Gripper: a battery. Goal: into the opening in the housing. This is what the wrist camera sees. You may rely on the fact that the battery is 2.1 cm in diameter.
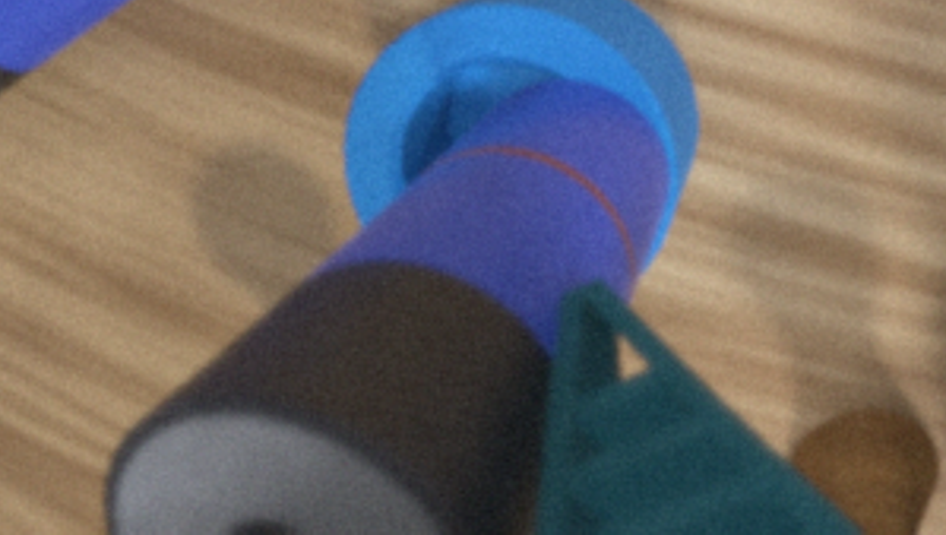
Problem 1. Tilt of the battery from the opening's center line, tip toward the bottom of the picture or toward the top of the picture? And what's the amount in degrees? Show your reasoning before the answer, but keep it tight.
Tip at [569, 176]
50 mm back along its center line: [412, 402]
If it were straight, that would be at [400, 403]
The difference has a component of 3.0 px toward the top of the picture
At about 13.17 px/mm, that's 3.0 / 13.17 = 0.2 mm
Its tail end leans asin(0.2 / 50) = 0° that way
=> 0°

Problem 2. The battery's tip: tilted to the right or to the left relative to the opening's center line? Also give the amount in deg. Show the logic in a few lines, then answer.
Tip at [569, 176]
50 mm back along its center line: [412, 402]
If it were straight, that would be at [400, 403]
The difference has a component of 12.2 px to the right
At about 15.09 px/mm, that's 12.2 / 15.09 = 0.8 mm
Its tail end leans asin(0.8 / 50) = 1° that way, so its tip points to the left
=> left, 1°

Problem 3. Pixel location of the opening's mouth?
[502, 173]

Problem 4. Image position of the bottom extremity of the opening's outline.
[503, 274]

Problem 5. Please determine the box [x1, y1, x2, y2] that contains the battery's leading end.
[471, 78, 670, 268]

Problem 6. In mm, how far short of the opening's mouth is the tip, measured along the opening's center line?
0.7 mm

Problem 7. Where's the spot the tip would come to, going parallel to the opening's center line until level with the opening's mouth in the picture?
[570, 174]

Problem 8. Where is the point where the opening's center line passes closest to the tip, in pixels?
[501, 175]
